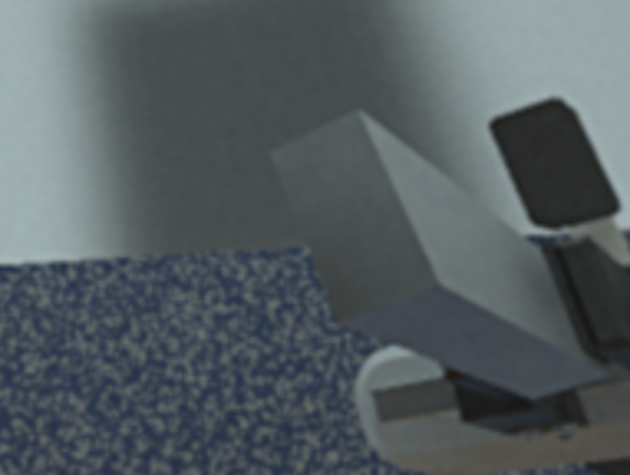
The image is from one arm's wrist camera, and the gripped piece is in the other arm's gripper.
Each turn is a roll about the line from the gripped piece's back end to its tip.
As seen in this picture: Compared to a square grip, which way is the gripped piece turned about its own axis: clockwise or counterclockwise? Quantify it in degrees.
Counterclockwise, 7°

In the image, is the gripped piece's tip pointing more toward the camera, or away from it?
Toward

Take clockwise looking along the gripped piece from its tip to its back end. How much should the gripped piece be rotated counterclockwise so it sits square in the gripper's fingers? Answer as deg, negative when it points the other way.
-7

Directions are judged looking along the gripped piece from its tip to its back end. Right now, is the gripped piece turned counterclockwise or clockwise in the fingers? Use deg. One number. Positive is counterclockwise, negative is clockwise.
7
